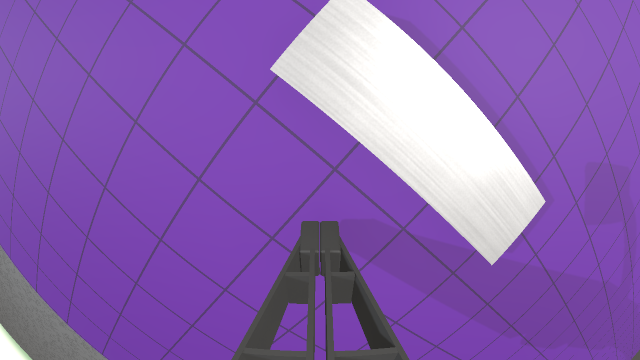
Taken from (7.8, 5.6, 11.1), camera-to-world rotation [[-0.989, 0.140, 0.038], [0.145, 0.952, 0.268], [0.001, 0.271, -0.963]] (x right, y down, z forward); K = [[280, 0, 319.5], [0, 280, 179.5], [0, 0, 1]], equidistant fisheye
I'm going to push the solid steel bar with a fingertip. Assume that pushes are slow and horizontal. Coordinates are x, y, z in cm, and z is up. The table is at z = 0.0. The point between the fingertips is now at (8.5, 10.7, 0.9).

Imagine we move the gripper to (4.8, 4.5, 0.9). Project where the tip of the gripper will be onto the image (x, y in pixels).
(394, 63)

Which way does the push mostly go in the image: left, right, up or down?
up

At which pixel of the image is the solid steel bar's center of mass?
(432, 139)

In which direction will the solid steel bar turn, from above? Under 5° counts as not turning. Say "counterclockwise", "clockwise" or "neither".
clockwise
